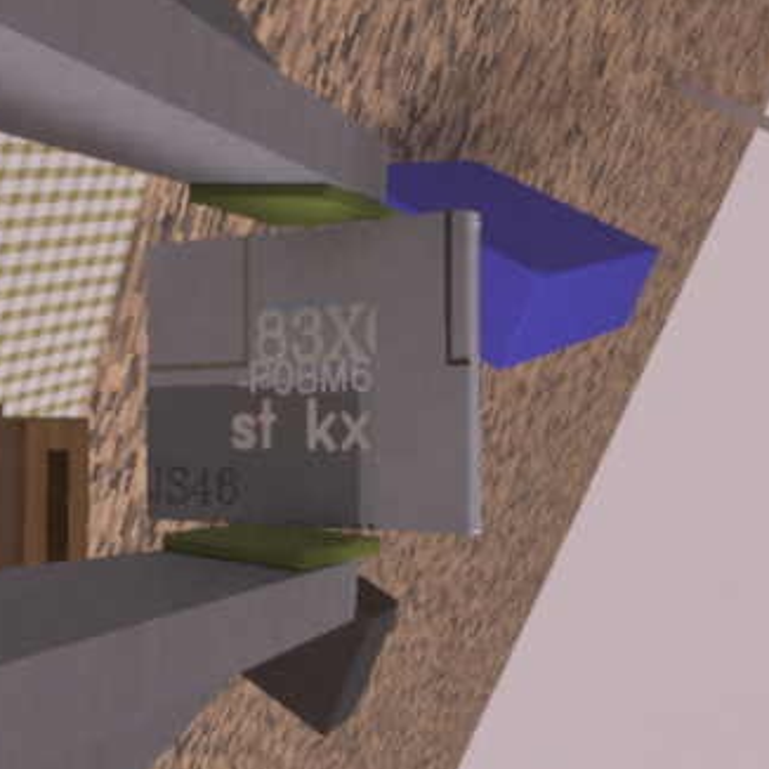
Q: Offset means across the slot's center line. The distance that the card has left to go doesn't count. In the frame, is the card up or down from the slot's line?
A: It's up from the line in the frame.
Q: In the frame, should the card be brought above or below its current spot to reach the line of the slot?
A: Below
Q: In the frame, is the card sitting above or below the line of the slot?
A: Above
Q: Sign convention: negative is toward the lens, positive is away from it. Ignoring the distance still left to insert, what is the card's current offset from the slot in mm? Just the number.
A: -1.9
